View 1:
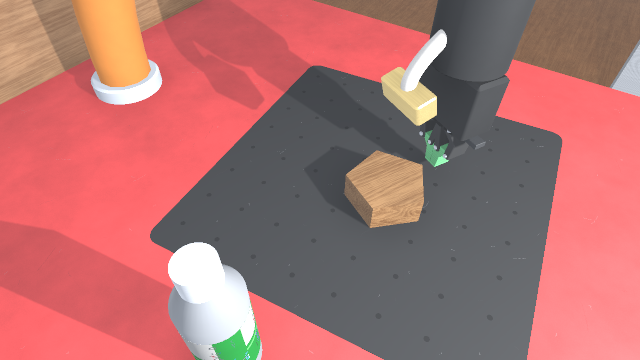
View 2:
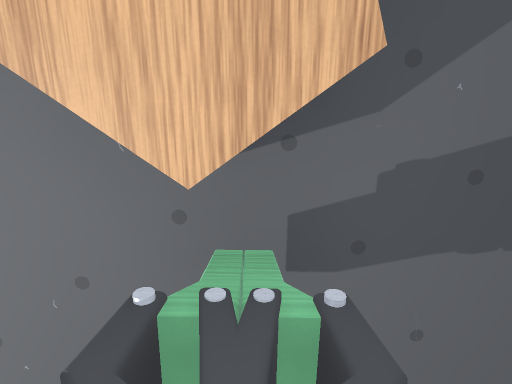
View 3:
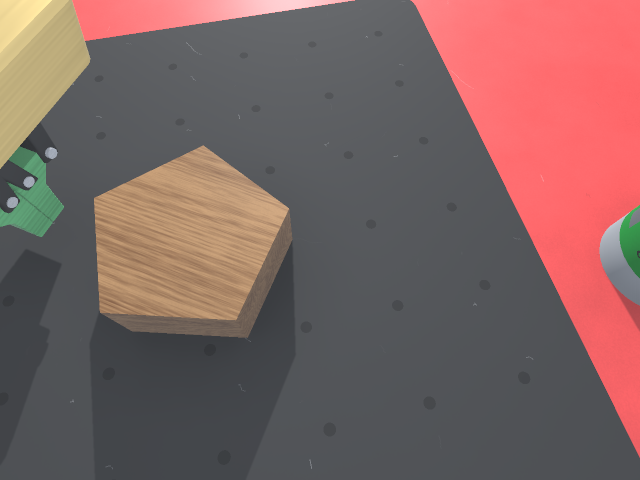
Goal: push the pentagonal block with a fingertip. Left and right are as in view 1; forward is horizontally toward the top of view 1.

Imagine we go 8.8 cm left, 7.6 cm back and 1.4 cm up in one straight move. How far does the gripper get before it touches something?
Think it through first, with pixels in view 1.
Path of the gripper's tip: (436, 159) to (365, 203)
Height above the table: 1.4 cm to 2.7 cm
After 2.2 cm, a finger hits the pentagonal block at (422, 165).
Answer: About 2.2 cm
